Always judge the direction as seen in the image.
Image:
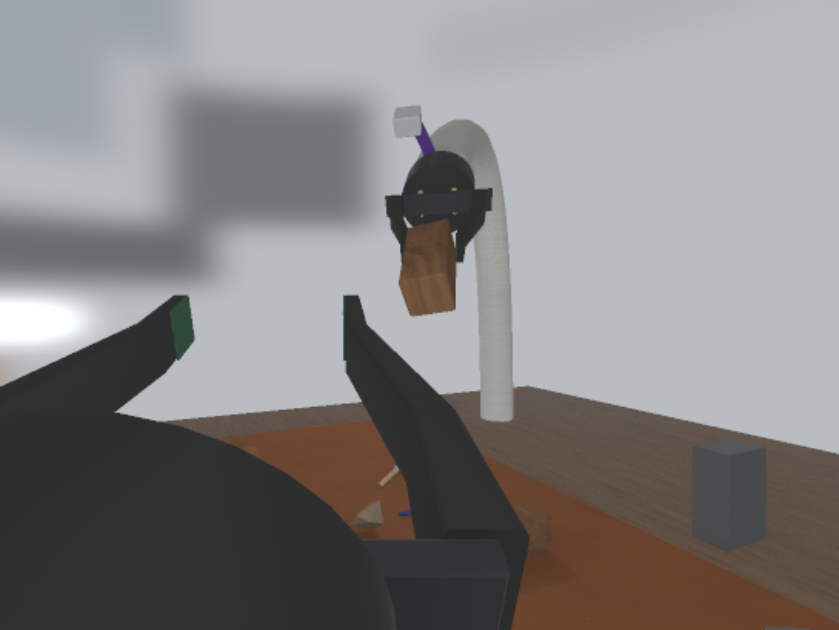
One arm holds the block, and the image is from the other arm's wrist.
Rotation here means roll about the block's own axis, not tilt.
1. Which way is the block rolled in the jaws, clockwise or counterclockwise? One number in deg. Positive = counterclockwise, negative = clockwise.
11

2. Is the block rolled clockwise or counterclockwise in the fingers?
counterclockwise
